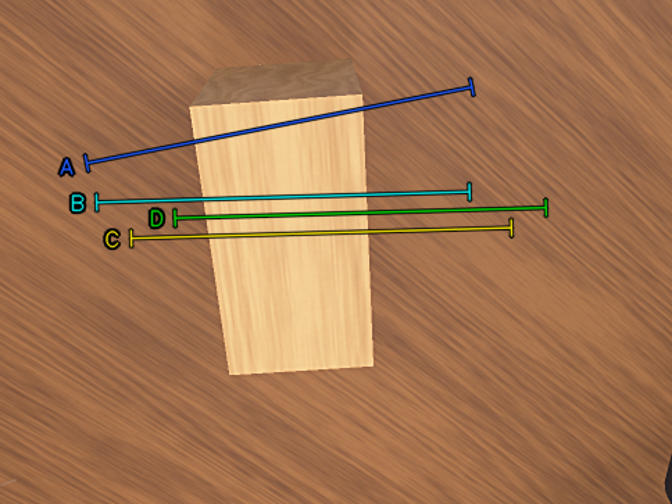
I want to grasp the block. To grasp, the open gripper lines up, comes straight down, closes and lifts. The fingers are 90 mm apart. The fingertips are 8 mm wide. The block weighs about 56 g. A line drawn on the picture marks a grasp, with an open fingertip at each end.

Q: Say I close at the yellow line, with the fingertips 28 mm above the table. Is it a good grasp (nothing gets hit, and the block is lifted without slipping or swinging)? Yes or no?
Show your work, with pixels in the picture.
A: Open fingertips: (131, 238) and (511, 227)
Way in: clear.
The fingers overlap it by 18 mm from their tips.
Width at the pads: 33 mm
Once gripped, the pads press on it head-on.
Weight: about 56 g
Center of mass: (292, 211), 4 mm horizontally from the middle of where it's gripped
The pads can hold that.
Answer: Yes
